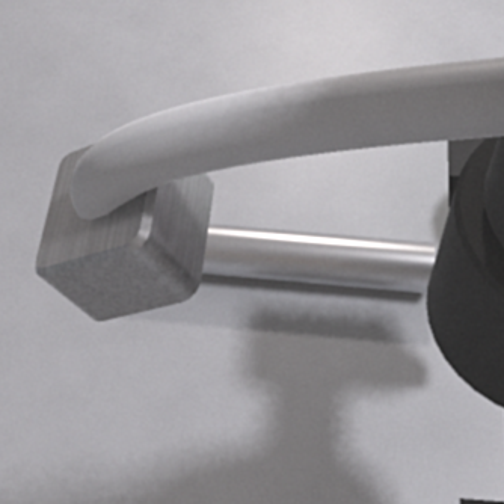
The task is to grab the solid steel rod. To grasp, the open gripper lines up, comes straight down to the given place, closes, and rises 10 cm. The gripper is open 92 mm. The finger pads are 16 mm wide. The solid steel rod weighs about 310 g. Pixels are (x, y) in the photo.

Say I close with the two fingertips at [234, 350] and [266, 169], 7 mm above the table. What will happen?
It's held firmly, and lifts cleanly.
